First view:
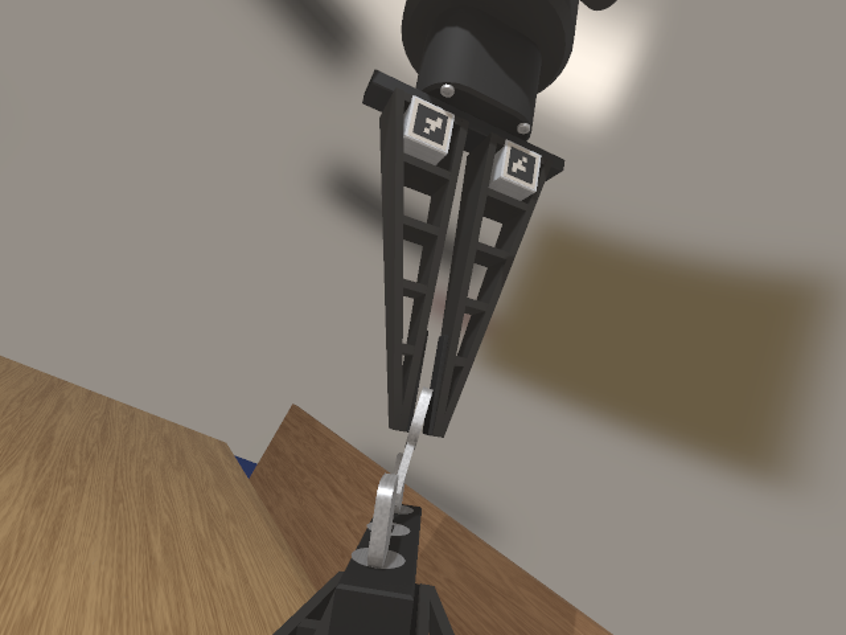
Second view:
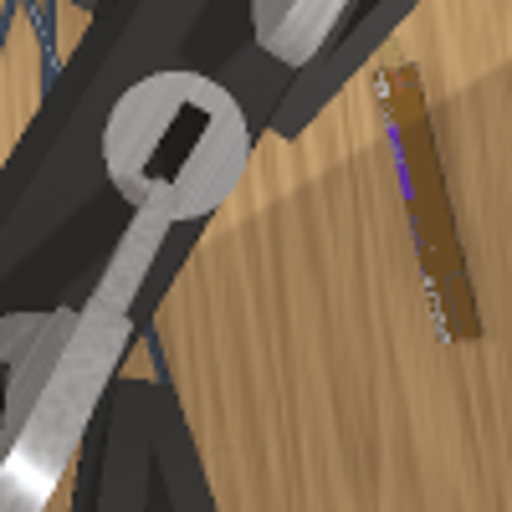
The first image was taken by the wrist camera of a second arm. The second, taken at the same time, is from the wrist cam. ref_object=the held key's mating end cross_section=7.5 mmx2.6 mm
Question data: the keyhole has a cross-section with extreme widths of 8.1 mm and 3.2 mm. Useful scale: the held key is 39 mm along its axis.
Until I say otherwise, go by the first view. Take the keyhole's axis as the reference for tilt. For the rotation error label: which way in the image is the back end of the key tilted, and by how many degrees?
Right, 10°
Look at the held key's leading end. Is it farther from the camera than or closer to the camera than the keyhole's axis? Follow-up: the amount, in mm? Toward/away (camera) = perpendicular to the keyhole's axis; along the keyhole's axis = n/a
1.8 mm farther
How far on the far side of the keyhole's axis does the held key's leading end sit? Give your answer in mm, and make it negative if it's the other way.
+1.8
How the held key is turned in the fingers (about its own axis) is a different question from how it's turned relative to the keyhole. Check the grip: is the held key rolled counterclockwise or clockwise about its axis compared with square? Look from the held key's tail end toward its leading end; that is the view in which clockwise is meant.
clockwise
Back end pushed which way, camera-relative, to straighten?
Toward the camera.
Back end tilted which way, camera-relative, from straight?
Away from the camera.
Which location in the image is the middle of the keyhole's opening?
(388, 528)
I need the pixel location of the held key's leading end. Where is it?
(392, 504)
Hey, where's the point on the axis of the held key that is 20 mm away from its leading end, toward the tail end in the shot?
(410, 444)
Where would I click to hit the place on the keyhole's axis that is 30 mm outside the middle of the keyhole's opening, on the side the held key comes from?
(402, 429)
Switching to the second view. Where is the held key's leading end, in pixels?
(164, 192)
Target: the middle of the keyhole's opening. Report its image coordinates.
(176, 145)
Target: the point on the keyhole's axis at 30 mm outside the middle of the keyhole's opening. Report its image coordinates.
(173, 312)
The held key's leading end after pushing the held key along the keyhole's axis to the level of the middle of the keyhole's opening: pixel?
(165, 161)
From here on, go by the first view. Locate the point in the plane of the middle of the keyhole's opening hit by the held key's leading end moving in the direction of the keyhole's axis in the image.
(389, 526)
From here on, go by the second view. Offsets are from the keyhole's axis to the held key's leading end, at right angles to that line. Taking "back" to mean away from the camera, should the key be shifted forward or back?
forward
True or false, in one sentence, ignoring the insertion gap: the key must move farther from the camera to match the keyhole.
False, it must not move farther from the camera.
